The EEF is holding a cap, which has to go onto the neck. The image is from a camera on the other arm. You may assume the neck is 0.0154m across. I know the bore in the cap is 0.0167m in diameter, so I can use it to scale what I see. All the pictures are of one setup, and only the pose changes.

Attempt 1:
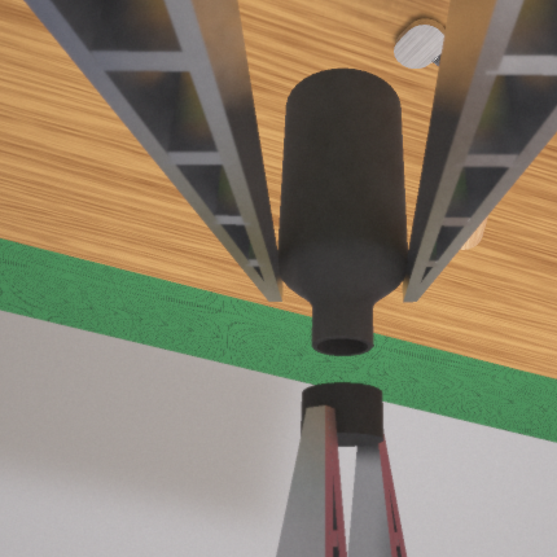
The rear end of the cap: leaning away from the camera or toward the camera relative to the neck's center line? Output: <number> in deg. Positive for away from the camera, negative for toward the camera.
0.0
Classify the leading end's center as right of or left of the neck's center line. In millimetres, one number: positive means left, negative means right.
0
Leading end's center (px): (342, 392)
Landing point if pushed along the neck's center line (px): (342, 347)

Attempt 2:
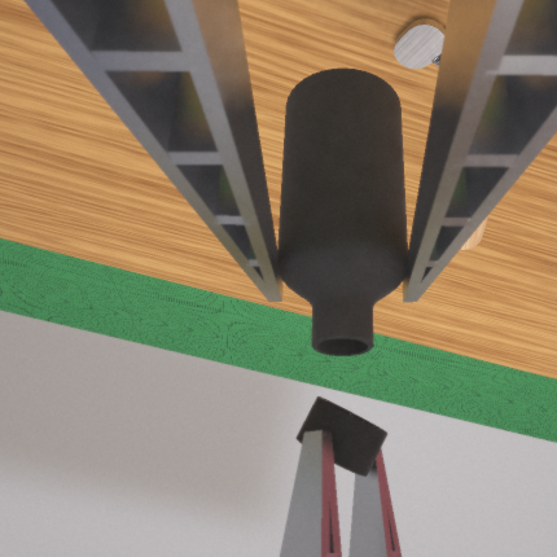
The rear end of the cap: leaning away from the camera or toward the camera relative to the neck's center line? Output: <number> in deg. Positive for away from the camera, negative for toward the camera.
14.4
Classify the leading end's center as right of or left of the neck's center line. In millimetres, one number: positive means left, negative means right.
-3
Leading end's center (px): (352, 414)
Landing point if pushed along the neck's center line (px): (352, 353)

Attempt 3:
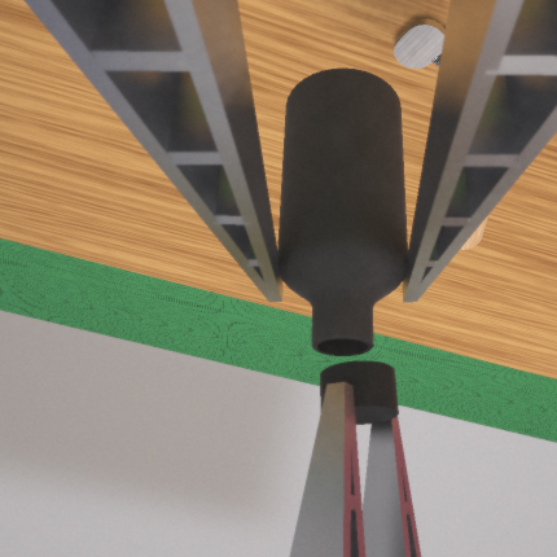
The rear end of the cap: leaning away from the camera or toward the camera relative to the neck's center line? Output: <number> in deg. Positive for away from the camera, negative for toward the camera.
-1.9
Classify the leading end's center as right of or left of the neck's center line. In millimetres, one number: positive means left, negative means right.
-4
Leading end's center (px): (357, 372)
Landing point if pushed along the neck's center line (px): (357, 356)

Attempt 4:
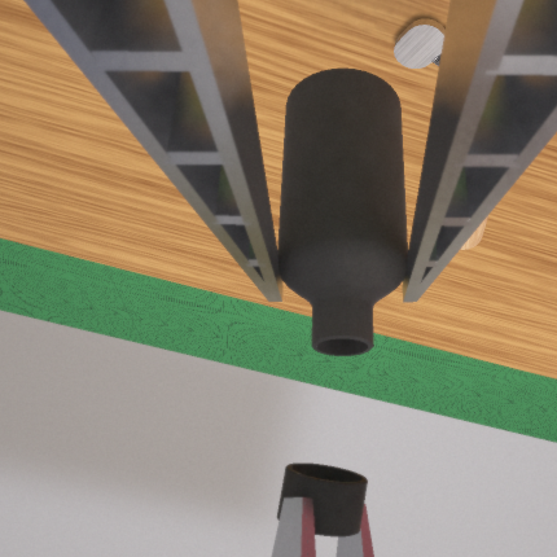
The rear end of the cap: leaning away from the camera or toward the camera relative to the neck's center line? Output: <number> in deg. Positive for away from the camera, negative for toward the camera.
16.8
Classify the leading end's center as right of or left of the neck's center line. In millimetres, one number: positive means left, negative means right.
3
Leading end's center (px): (326, 472)
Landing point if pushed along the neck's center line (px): (328, 351)

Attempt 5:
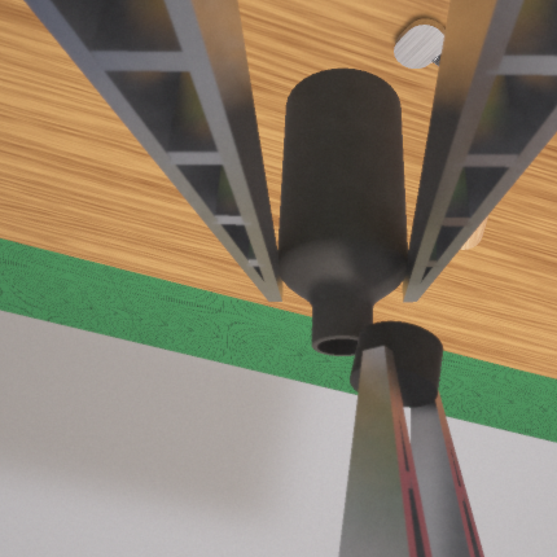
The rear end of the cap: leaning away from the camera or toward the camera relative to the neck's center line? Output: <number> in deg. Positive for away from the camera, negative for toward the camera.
-11.1
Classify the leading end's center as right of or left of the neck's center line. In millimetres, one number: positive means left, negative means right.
-14
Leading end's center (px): (400, 343)
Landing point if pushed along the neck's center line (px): (400, 332)

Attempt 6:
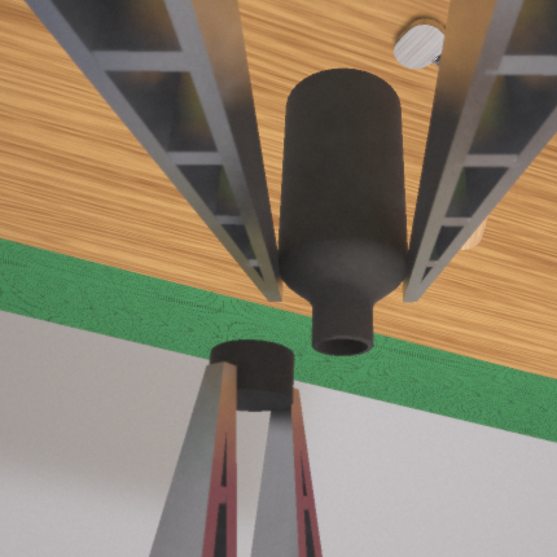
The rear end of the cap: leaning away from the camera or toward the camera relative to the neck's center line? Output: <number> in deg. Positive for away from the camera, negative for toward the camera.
-1.6
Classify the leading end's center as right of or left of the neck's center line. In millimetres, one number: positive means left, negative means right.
21
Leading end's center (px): (253, 353)
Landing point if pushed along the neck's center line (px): (254, 337)

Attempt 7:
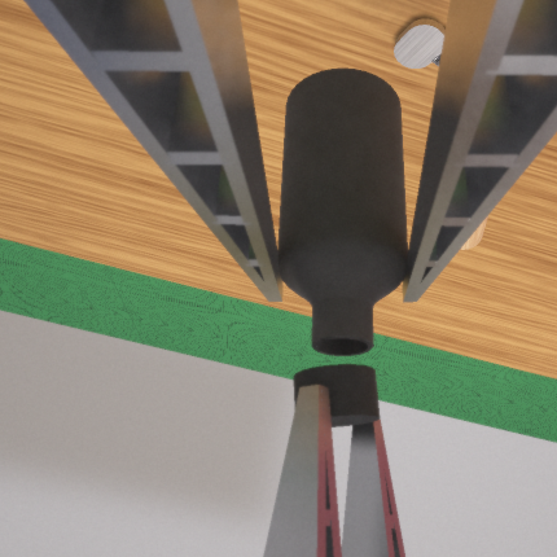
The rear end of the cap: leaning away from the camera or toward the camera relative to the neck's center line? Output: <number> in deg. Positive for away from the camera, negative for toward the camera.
3.9
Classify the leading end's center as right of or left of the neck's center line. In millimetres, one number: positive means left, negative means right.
2
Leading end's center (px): (334, 373)
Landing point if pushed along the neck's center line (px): (334, 341)
